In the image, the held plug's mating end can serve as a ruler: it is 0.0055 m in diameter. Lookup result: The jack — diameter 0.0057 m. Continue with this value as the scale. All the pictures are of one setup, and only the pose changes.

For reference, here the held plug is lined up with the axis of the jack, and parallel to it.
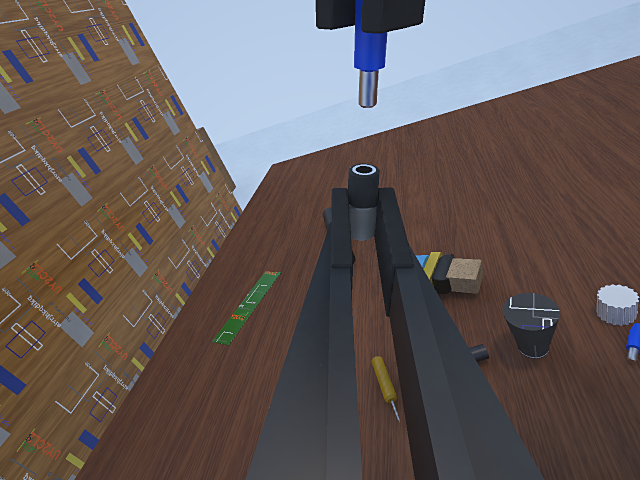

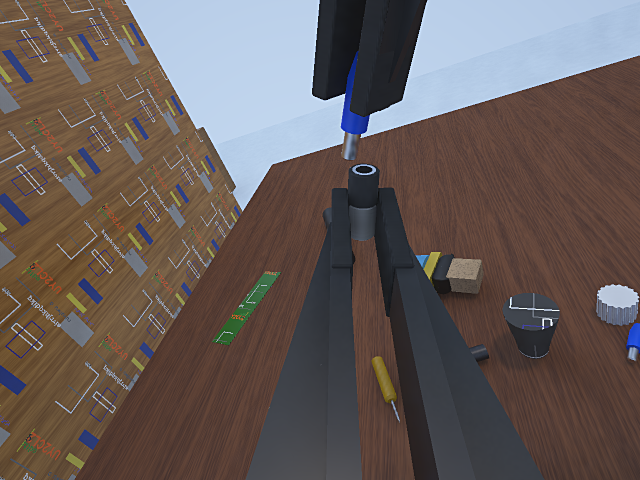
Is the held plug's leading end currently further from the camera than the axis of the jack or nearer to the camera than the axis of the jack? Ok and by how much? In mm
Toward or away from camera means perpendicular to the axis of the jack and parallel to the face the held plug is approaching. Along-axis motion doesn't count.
Further, 6.7 mm
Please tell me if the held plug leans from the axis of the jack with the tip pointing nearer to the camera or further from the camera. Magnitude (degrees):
Further, 4°
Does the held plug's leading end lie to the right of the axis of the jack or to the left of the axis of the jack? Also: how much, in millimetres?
Left, 5.3 mm
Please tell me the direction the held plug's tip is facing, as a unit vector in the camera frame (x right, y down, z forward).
[-0.10, 0.74, 0.66]

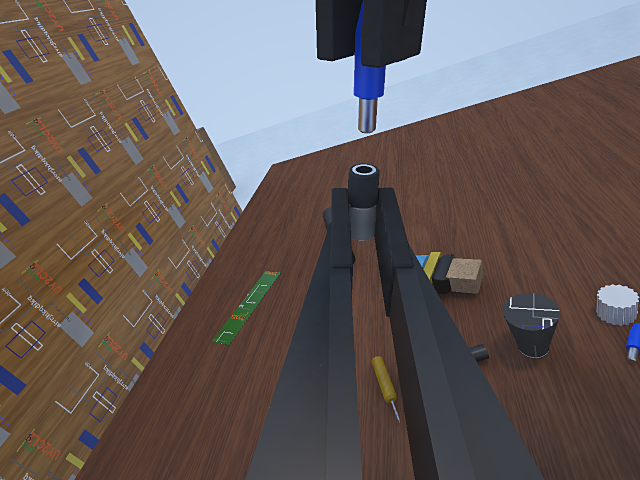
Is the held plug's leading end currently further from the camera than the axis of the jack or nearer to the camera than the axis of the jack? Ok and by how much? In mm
Nearer, 1.5 mm
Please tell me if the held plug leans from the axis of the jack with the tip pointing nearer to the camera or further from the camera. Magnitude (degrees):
0°
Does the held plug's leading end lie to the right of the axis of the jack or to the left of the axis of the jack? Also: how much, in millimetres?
Right, 0.2 mm
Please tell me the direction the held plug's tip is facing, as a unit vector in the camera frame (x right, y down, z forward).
[0.02, 0.80, 0.59]

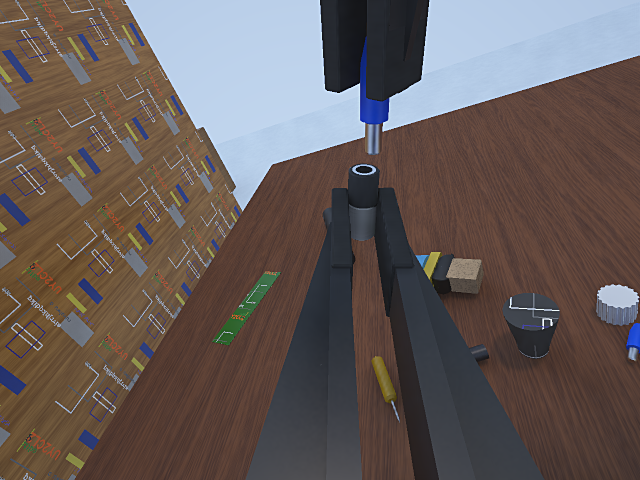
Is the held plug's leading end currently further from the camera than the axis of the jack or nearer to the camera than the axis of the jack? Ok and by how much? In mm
Further, 1.4 mm
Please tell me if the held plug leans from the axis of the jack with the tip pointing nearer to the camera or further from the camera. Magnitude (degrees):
Nearer, 1°
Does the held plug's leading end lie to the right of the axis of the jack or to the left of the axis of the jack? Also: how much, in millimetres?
Right, 2.6 mm
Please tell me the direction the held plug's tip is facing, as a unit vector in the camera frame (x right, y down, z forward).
[0.06, 0.82, 0.57]

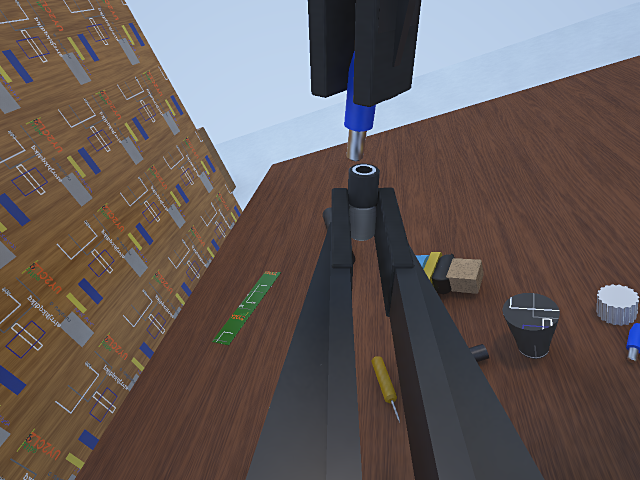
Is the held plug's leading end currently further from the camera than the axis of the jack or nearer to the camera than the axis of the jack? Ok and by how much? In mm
Nearer, 2.3 mm
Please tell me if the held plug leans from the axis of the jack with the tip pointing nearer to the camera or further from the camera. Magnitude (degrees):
Further, 3°
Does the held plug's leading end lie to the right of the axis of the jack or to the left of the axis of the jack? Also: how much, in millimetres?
Left, 3.2 mm
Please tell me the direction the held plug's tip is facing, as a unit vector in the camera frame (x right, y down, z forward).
[-0.04, 0.77, 0.64]

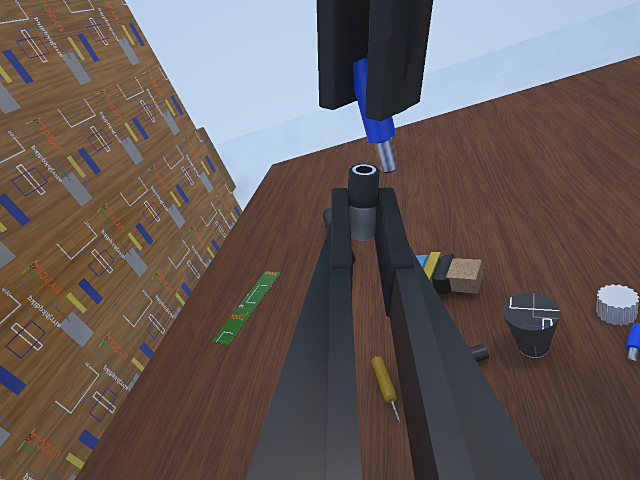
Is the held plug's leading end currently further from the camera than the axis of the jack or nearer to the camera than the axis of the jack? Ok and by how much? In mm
Nearer, 4.0 mm
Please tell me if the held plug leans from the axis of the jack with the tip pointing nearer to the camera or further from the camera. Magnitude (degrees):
Nearer, 7°
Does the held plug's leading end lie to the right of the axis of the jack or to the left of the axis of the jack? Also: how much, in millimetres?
Right, 8.4 mm
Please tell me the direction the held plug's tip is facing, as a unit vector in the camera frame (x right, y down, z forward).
[0.31, 0.85, 0.42]

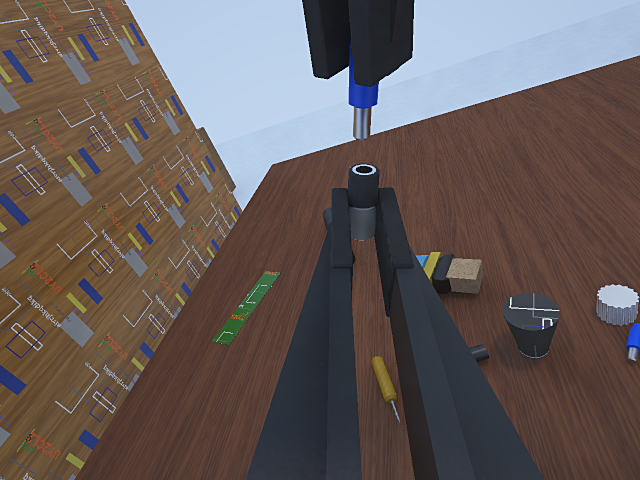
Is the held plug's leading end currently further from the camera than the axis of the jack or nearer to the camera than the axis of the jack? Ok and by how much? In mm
Further, 1.2 mm
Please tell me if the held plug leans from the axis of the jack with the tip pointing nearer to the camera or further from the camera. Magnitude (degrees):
0°
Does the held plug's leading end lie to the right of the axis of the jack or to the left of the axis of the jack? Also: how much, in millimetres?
Left, 1.4 mm
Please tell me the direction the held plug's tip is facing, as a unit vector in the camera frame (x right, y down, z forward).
[0.03, 0.80, 0.59]

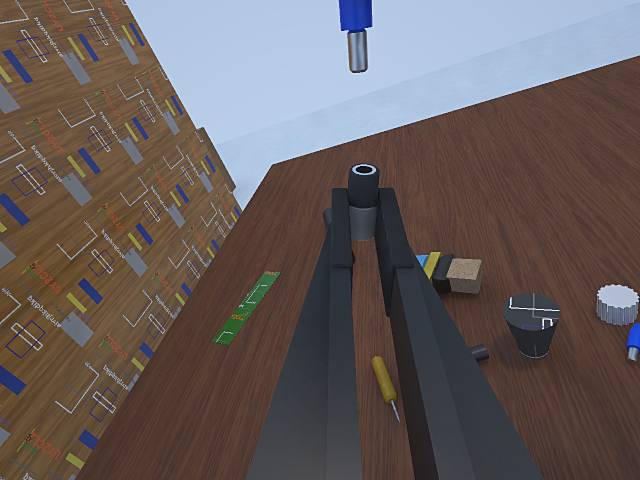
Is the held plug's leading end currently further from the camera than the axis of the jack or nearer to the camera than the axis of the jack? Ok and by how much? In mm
Further, 2.3 mm
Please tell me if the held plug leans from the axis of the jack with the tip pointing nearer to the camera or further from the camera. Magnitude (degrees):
Nearer, 4°
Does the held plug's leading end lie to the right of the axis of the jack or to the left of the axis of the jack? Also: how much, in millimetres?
Left, 2.9 mm
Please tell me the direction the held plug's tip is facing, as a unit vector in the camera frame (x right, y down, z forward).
[0.11, 0.84, 0.52]
